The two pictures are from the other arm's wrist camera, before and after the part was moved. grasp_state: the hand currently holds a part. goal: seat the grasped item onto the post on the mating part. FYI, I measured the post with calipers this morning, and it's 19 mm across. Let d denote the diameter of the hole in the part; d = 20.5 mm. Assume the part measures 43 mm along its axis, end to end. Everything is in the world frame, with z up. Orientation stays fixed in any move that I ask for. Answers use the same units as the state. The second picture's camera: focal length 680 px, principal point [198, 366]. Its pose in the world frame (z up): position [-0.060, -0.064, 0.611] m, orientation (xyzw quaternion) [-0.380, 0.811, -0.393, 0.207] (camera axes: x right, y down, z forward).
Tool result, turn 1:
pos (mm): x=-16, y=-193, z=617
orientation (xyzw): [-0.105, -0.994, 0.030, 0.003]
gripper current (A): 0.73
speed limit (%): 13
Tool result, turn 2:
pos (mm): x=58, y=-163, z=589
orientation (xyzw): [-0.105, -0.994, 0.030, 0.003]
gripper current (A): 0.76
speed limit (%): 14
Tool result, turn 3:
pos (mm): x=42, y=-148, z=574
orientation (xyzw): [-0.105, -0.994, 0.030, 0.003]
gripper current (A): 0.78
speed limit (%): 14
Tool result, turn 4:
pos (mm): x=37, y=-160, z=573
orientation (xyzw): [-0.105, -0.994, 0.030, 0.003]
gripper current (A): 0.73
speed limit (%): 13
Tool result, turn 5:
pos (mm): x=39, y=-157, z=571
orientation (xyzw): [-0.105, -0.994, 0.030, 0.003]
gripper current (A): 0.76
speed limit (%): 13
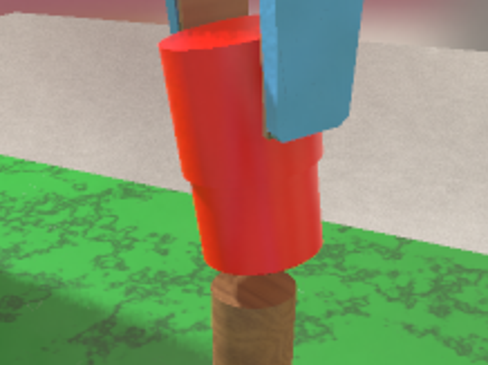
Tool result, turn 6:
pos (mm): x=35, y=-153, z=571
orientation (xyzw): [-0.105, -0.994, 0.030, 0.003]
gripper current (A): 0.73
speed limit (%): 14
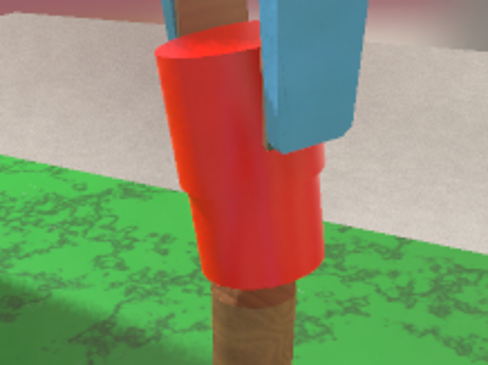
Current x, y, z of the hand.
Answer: x=35, y=-153, z=571

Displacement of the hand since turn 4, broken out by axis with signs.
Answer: x=-2, y=7, z=-2
